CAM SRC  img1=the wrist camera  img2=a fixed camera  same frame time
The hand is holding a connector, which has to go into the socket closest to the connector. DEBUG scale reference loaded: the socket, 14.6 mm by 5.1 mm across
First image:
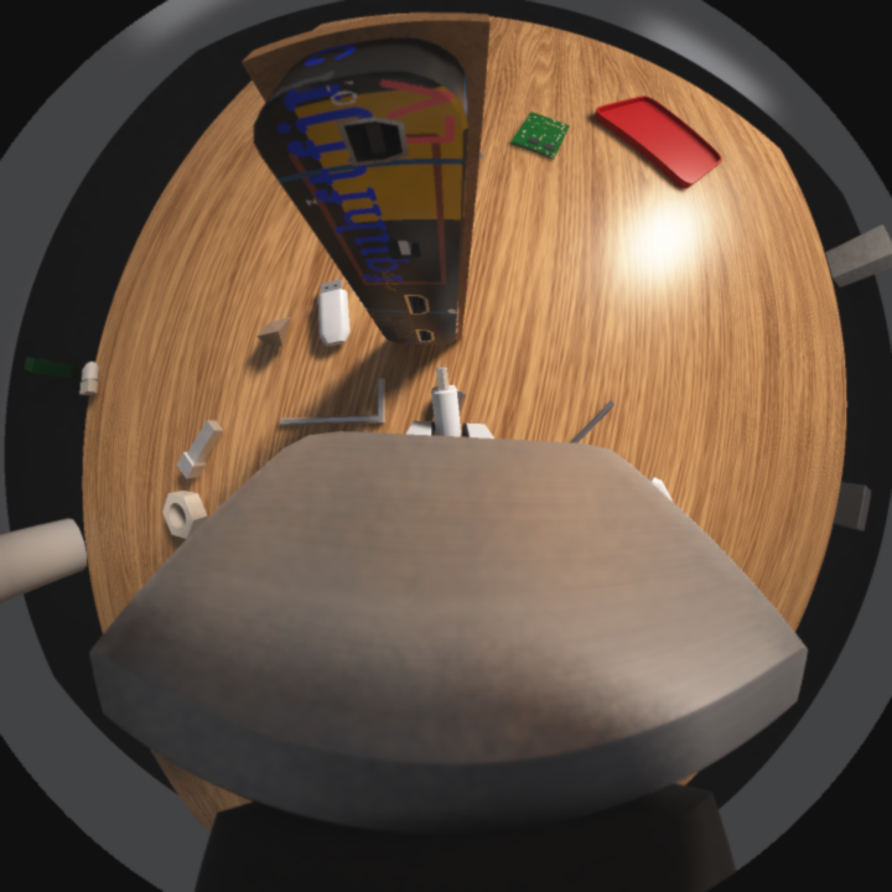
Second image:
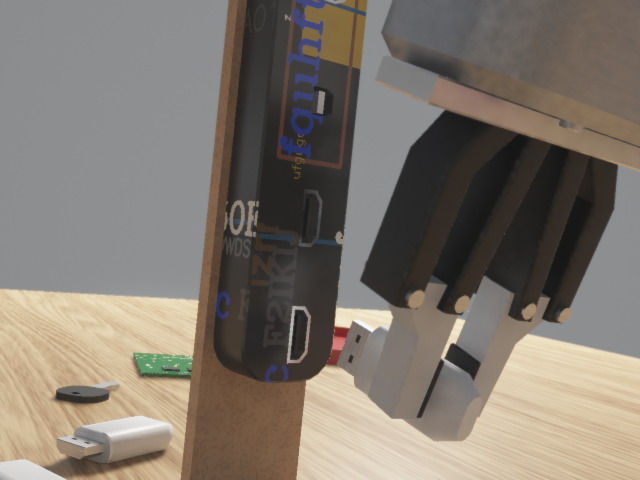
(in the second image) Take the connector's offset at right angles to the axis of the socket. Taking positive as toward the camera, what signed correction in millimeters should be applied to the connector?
+7.2 mm
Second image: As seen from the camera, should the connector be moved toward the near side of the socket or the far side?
near
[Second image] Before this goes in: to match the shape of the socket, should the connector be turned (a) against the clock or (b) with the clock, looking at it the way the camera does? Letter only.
a
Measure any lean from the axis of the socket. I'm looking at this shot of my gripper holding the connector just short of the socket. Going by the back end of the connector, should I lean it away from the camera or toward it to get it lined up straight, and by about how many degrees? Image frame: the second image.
Toward the camera, 12°
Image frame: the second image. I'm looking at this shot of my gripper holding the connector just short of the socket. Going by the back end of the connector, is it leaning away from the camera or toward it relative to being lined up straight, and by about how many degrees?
Away from the camera, 12°
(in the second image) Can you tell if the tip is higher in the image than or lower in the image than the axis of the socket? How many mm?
1.5 mm higher
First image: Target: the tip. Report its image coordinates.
(441, 367)
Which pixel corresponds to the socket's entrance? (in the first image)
(425, 336)
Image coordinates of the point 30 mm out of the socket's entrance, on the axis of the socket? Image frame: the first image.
(421, 404)
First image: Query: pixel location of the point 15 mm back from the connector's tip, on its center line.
(444, 402)
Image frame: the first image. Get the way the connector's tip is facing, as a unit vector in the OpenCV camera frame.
[-0.11, -0.94, -0.31]
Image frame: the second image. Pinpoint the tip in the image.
(349, 342)
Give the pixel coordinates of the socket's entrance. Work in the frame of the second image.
(299, 334)
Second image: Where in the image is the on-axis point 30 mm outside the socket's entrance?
(366, 352)
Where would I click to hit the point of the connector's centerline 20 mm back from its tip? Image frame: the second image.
(400, 375)
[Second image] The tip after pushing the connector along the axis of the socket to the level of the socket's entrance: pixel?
(319, 334)
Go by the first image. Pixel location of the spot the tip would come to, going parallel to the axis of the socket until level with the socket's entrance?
(442, 336)
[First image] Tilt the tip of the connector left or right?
Right
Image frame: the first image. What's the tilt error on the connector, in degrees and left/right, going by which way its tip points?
10° left
